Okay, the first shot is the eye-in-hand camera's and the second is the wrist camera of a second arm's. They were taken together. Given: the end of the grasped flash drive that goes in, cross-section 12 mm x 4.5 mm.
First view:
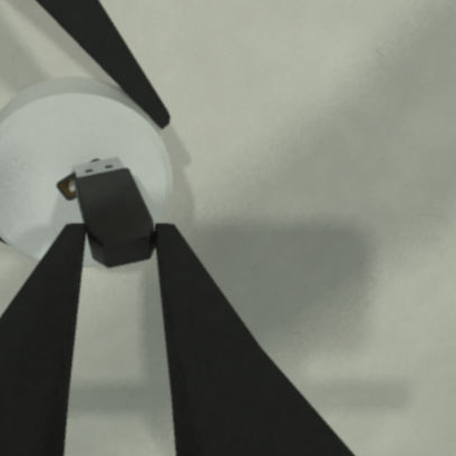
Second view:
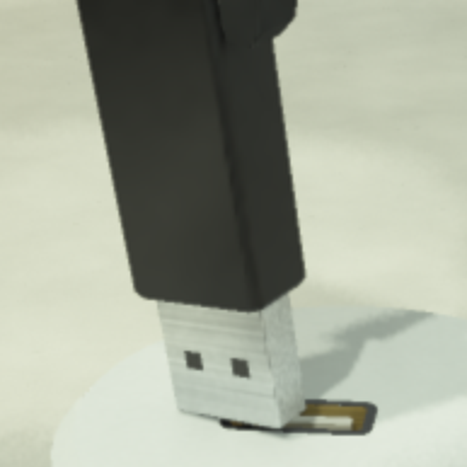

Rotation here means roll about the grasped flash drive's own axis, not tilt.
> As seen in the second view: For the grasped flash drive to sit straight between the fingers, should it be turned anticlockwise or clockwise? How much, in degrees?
9° clockwise

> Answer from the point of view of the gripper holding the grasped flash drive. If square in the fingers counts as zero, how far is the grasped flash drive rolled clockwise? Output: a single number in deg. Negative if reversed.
-9
